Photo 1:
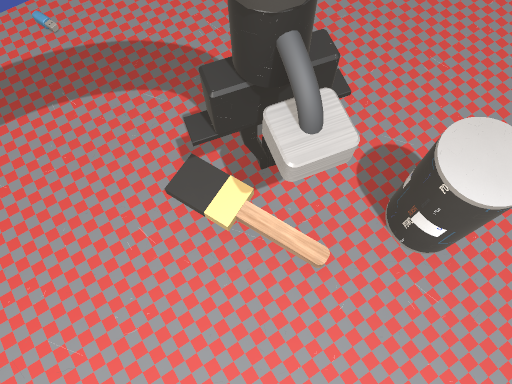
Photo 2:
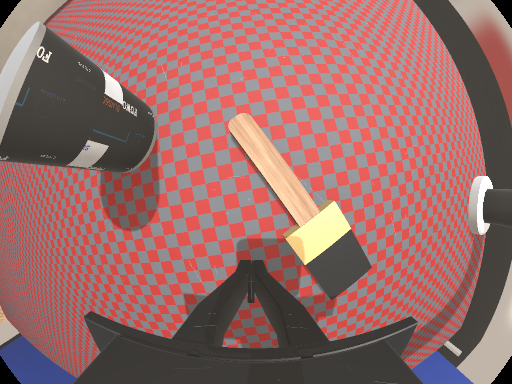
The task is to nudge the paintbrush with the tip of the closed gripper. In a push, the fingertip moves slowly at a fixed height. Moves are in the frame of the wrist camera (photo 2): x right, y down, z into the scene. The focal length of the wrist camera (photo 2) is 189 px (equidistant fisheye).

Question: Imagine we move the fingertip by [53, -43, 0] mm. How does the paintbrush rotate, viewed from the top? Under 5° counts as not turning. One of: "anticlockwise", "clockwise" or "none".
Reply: none

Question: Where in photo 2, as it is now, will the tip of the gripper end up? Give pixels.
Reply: [322, 213]

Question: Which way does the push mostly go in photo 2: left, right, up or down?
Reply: right

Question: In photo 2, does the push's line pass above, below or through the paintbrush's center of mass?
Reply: Through it

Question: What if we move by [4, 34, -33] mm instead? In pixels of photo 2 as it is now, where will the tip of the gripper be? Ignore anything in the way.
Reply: [257, 331]
